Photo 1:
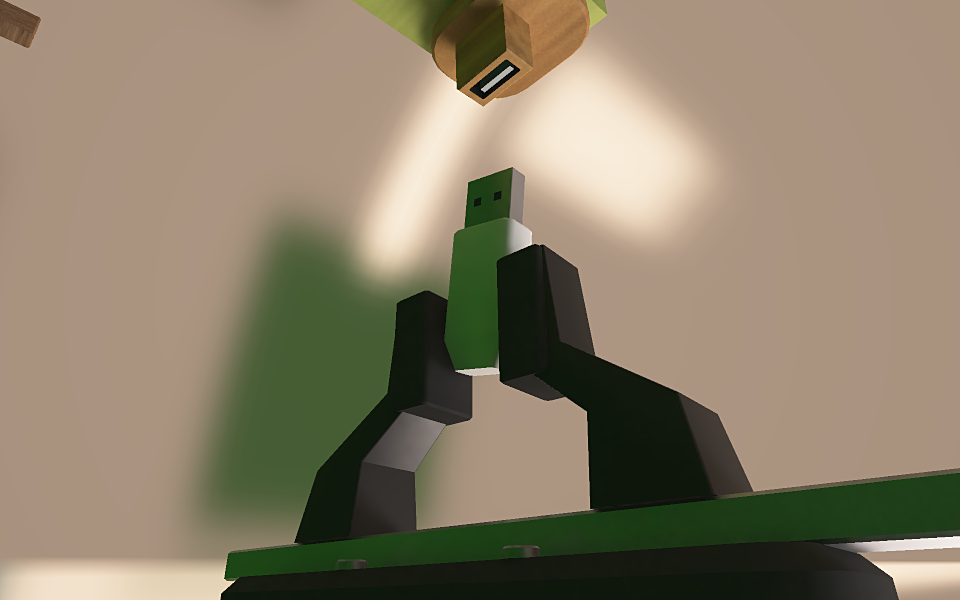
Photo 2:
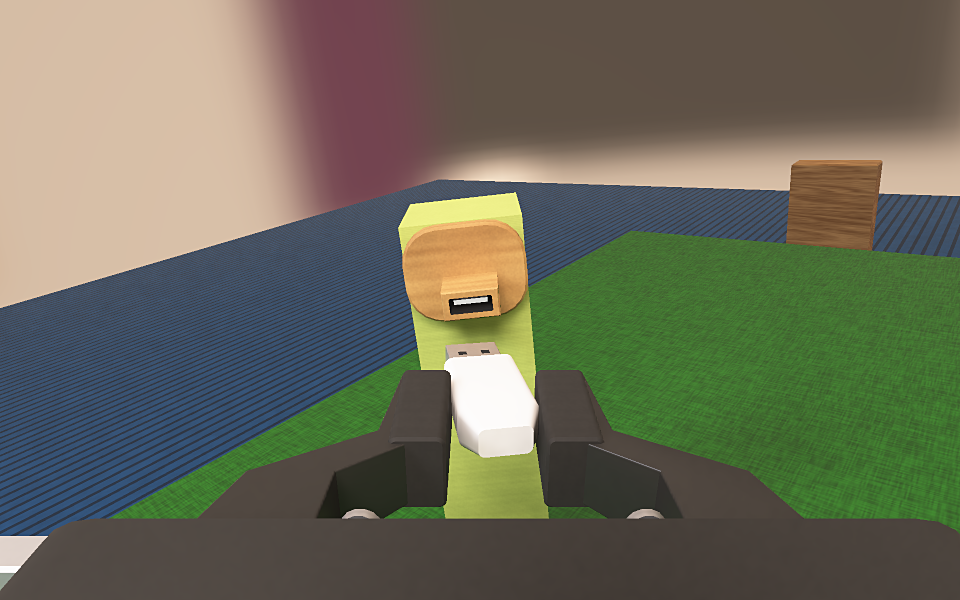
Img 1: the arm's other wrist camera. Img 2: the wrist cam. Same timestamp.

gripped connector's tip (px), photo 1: [496, 178]
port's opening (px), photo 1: [494, 80]
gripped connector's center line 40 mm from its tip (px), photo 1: [482, 367]
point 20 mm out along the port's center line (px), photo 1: [498, 149]
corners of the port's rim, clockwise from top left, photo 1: [468, 89], [506, 58], [521, 69], [483, 99]
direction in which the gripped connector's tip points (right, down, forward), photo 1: [0.07, -0.95, 0.29]
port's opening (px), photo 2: [470, 304]
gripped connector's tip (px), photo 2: [470, 351]
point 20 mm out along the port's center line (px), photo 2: [469, 333]
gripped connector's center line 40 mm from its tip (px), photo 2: [505, 439]
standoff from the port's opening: 28.1 mm
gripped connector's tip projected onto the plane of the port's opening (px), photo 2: [471, 308]
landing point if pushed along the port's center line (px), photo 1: [490, 77]

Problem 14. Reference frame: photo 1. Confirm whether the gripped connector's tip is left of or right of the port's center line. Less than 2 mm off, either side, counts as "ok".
ok

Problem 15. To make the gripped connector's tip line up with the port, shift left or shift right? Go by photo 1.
right

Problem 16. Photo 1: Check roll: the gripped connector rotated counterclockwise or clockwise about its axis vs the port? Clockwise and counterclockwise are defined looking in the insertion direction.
clockwise

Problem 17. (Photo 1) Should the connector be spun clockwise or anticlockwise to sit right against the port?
anticlockwise

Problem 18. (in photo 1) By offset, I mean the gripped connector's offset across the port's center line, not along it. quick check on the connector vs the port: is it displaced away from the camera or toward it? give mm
toward the camera, 0.8 mm

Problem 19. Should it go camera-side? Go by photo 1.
No.

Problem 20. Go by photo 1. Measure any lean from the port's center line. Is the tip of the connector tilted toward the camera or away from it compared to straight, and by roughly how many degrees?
Toward the camera, 8°

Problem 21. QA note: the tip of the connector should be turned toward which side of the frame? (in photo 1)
Left

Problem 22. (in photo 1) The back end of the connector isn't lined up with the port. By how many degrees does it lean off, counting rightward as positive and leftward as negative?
-7°
